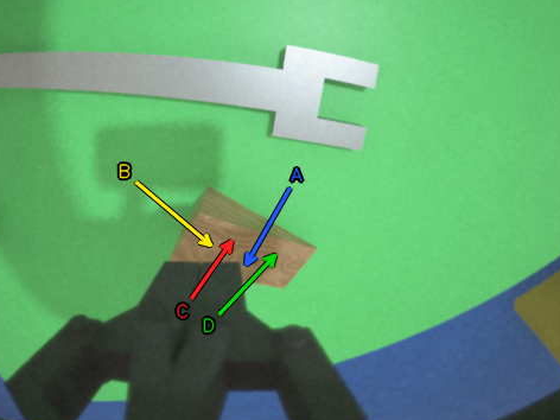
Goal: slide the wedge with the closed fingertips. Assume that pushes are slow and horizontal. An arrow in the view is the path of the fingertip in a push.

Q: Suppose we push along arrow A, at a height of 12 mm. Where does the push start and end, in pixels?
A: From (289, 188) to (246, 264)

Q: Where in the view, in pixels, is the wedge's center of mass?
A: (232, 242)

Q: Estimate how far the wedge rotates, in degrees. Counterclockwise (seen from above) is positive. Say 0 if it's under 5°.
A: -38
